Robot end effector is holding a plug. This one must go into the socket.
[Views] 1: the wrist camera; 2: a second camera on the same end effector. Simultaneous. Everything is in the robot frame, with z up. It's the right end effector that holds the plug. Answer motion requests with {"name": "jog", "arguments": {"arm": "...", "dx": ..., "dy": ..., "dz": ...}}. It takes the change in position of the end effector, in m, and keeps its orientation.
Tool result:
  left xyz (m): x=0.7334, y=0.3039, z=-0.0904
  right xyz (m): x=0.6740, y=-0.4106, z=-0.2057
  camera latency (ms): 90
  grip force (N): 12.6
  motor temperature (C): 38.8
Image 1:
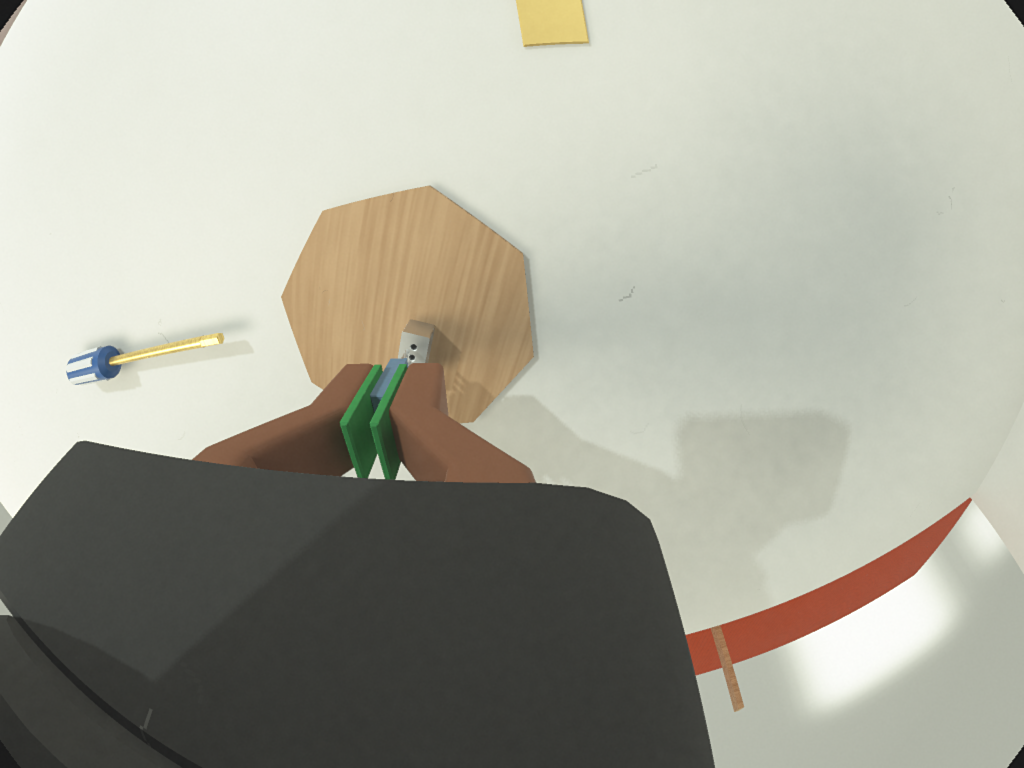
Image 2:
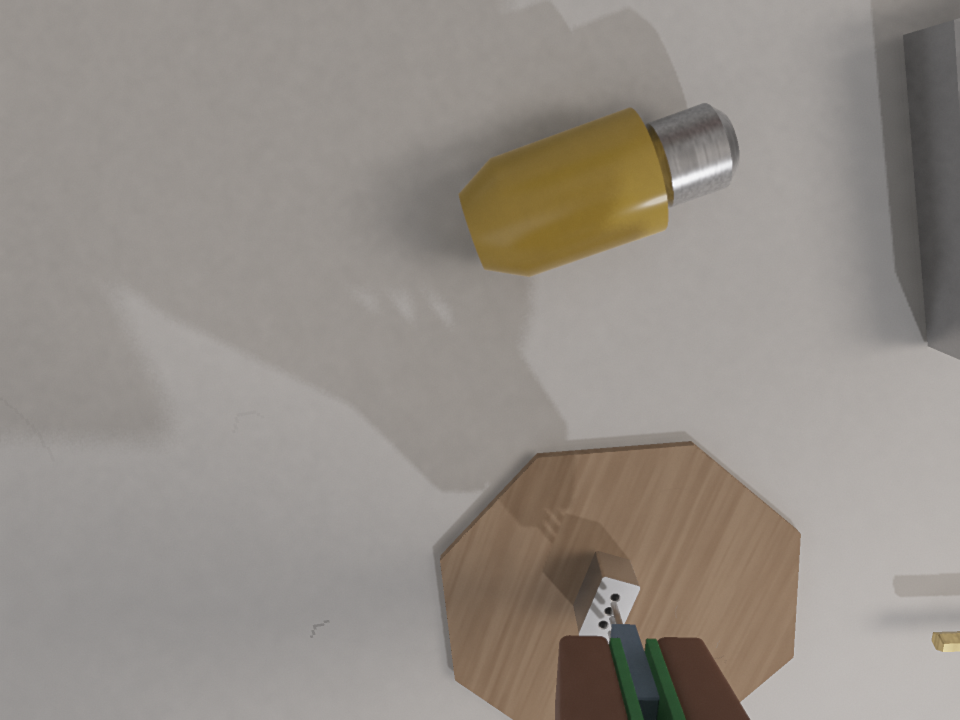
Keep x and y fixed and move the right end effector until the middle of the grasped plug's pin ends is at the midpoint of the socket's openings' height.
{"name": "jog", "arguments": {"arm": "right", "dx": 0.0000, "dy": 0.0000, "dz": -0.0024}}

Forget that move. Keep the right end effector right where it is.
{"name": "jog", "arguments": {"arm": "right", "dx": 0.0000, "dy": 0.0000, "dz": 0.0000}}
